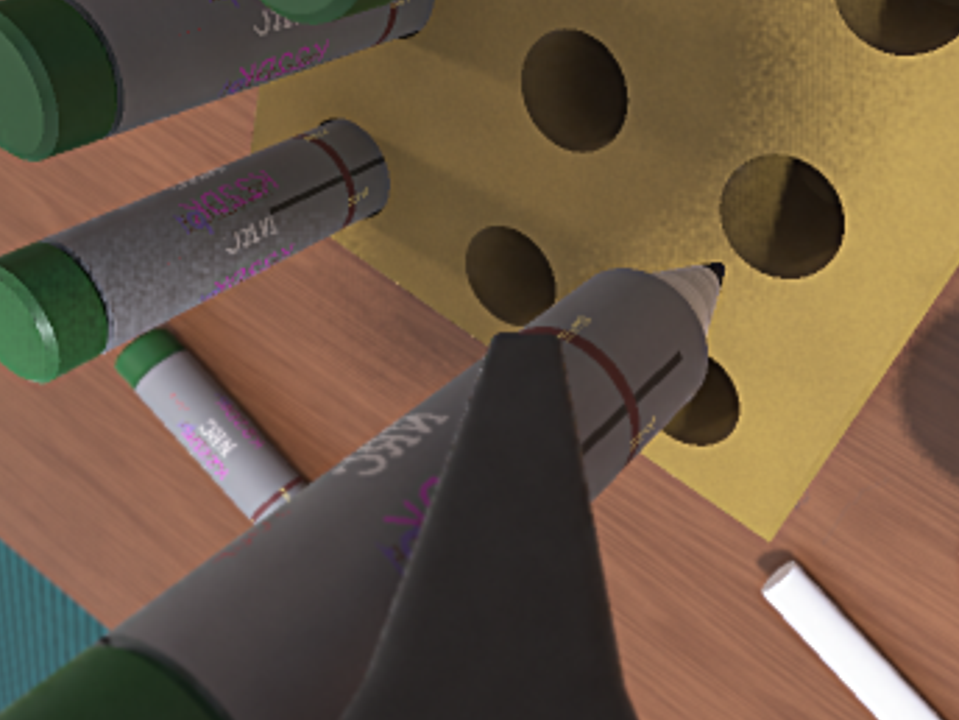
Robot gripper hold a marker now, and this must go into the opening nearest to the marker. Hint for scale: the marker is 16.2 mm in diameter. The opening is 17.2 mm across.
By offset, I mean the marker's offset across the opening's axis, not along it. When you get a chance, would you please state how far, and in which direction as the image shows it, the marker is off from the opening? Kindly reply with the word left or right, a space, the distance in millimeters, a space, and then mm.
left 0.9 mm
